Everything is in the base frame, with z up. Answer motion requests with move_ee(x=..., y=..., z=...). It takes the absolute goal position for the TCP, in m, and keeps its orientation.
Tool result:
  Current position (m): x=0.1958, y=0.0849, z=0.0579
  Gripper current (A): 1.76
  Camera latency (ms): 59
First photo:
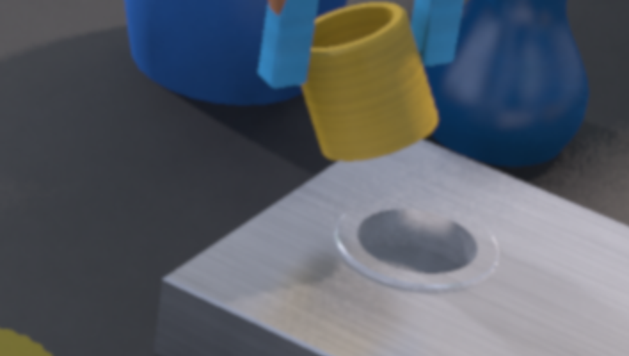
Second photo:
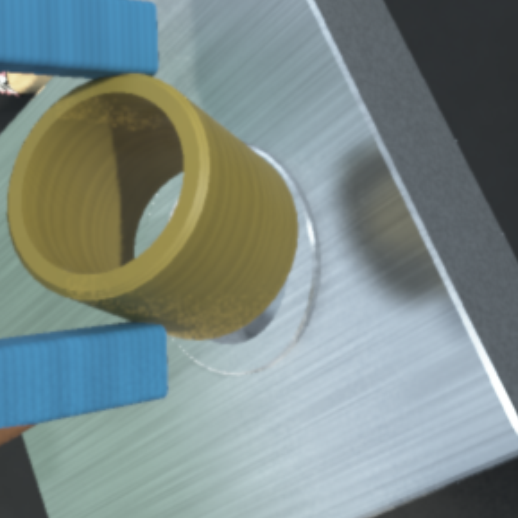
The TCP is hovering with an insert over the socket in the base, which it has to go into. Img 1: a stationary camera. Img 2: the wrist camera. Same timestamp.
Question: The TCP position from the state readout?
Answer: x=0.1958, y=0.0849, z=0.0579
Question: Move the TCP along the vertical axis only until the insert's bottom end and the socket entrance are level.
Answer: move_ee(x=0.1958, y=0.0849, z=0.0375)
